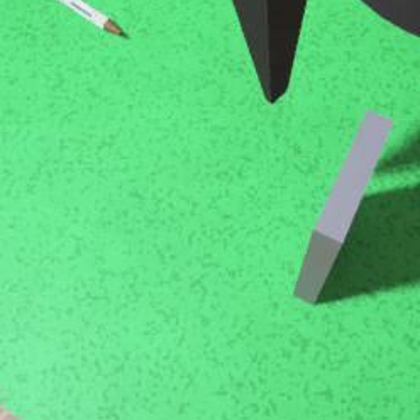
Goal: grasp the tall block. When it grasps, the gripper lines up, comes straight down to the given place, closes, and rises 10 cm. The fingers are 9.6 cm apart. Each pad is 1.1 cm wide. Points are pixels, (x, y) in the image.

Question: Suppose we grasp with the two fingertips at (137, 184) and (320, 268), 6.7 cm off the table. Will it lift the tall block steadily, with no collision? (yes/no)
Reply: no
